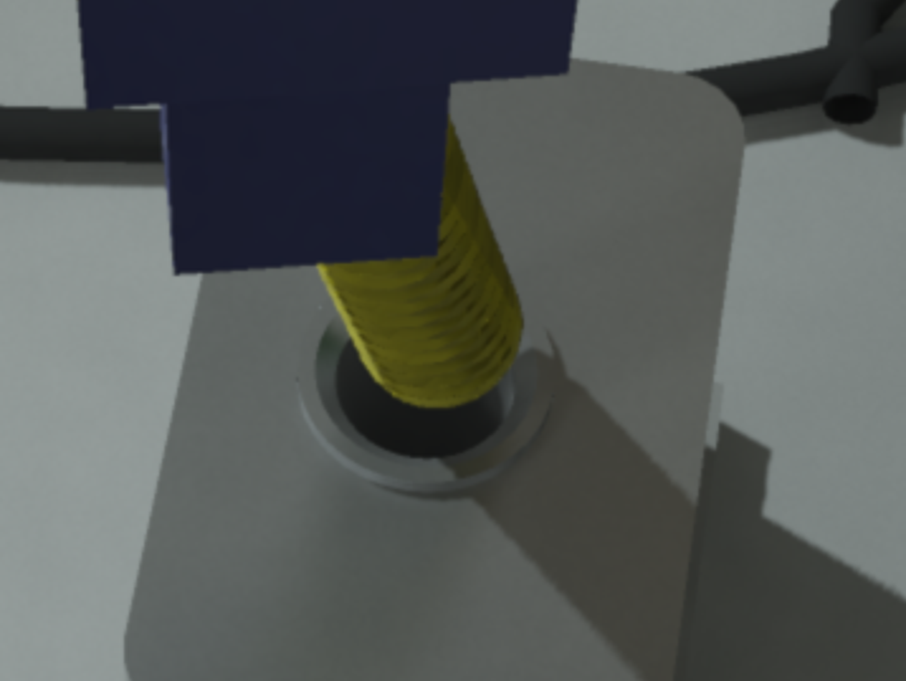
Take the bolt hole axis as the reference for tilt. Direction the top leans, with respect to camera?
Toward the camera.

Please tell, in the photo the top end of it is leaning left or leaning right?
left

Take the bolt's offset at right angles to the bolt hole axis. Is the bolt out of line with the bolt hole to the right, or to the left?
right

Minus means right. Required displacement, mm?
1.4 mm
